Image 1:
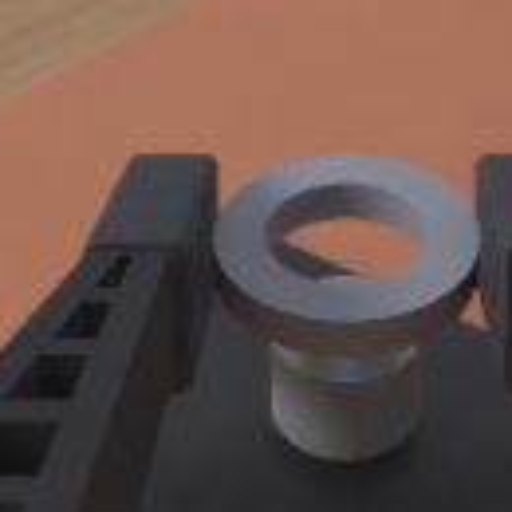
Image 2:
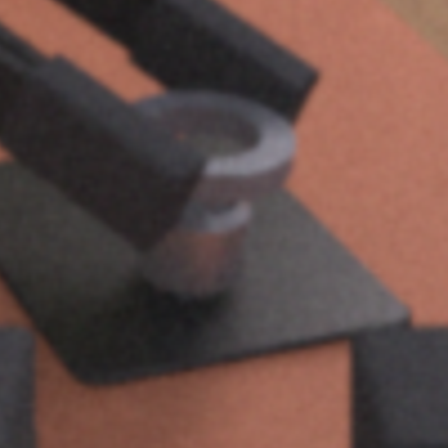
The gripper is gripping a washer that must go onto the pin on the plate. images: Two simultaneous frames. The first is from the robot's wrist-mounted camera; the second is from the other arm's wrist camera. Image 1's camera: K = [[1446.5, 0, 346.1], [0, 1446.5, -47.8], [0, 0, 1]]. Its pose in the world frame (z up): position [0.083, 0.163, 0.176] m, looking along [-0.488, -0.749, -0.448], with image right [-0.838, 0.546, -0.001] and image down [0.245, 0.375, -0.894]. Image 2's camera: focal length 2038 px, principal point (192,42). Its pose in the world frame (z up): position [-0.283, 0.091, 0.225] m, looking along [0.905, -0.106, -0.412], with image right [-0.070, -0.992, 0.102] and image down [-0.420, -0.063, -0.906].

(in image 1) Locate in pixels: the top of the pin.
(346,314)
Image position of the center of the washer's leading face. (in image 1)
(346,268)
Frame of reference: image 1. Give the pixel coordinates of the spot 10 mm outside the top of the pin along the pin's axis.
(346,245)
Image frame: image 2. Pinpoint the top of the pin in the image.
(198,194)
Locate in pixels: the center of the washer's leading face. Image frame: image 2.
(202,159)
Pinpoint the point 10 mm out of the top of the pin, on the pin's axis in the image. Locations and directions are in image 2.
(204,141)
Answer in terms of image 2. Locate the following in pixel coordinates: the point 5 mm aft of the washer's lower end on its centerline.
(205,132)
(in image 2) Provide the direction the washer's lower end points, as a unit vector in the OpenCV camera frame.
[-0.10, 0.91, 0.41]
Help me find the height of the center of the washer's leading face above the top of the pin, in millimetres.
6.7 mm
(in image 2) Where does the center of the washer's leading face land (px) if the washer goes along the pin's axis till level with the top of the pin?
(198,195)
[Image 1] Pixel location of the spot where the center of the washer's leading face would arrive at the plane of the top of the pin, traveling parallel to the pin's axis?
(346,314)
